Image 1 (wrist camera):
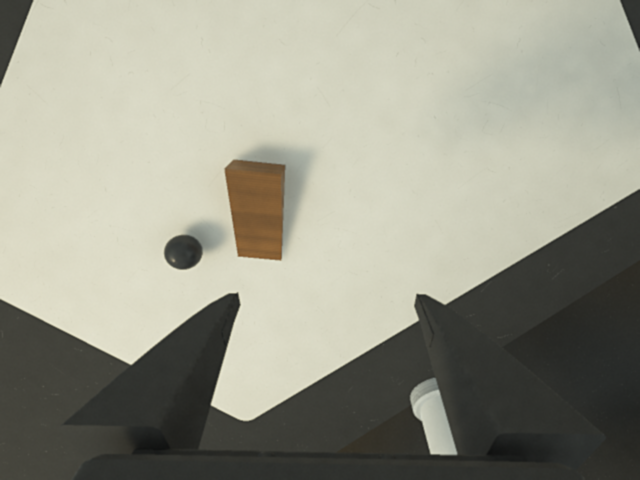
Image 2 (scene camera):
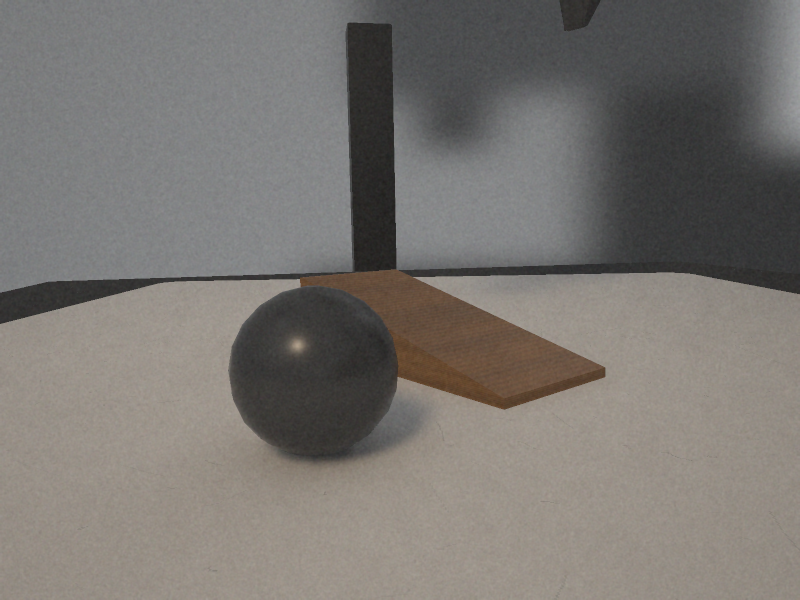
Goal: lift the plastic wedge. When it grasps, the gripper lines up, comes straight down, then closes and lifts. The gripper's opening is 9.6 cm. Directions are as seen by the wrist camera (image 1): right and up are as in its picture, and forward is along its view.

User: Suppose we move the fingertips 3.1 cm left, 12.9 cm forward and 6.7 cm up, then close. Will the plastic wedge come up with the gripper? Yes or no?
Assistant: No

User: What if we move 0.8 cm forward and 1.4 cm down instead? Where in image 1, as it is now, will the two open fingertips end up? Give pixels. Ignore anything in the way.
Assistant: (243, 320) and (410, 322)

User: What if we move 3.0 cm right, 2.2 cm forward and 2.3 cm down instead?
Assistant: (297, 328) and (452, 330)

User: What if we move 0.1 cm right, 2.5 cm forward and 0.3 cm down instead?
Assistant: (251, 294) and (403, 295)

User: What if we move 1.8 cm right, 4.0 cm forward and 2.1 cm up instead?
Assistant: (281, 256) and (421, 257)
